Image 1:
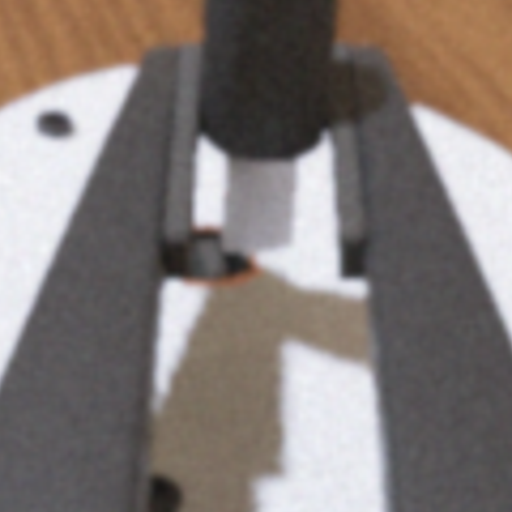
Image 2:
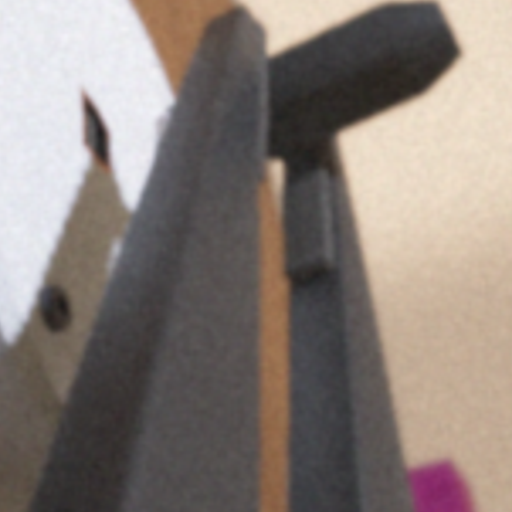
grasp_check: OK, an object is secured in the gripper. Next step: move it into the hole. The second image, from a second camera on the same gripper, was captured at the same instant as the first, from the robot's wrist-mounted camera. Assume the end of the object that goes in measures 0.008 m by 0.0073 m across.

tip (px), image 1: (257, 229)
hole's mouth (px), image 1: (213, 253)
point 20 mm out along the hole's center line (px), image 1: (248, 105)
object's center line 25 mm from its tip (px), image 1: (269, 18)
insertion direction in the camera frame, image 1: [-0.19, 0.83, 0.52]
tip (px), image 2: (167, 158)
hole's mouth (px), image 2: (96, 133)
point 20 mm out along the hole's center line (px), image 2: (242, 87)
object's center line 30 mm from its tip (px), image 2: (384, 57)
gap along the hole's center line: 9 mm
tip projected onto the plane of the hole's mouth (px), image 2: (103, 178)
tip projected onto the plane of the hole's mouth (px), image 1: (241, 292)
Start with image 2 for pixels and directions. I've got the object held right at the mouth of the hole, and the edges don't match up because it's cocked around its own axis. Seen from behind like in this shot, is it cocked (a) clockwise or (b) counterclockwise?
a
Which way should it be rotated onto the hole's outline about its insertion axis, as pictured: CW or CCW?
CCW
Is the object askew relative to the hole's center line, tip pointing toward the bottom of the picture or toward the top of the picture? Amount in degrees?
down, 7°
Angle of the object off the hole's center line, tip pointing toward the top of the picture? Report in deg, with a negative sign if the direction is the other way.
-7
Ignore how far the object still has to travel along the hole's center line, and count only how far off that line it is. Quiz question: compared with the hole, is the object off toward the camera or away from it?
Toward it
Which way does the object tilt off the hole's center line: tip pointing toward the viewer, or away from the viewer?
away
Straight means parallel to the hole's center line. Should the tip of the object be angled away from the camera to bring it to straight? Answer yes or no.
no
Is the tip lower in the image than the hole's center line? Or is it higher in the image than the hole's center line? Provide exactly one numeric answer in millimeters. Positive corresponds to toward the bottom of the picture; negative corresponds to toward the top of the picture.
6
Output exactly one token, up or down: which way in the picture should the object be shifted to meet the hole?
up
